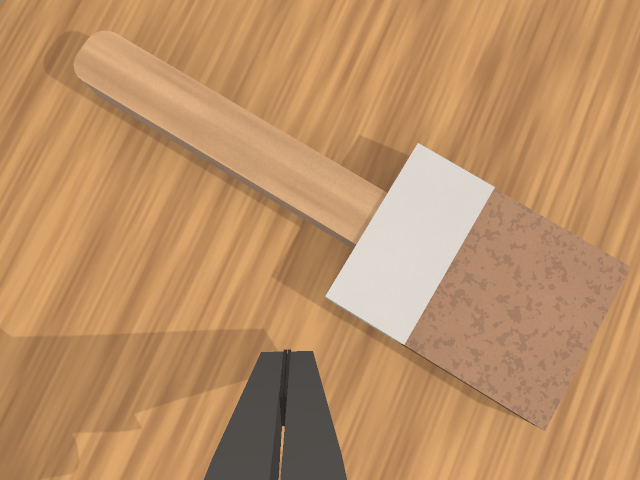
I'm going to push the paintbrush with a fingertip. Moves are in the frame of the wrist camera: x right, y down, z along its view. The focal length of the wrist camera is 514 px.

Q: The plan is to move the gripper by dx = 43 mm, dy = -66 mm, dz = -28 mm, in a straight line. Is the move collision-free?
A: Yes

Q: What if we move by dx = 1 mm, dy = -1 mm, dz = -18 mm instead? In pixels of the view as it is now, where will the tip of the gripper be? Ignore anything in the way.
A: (286, 374)
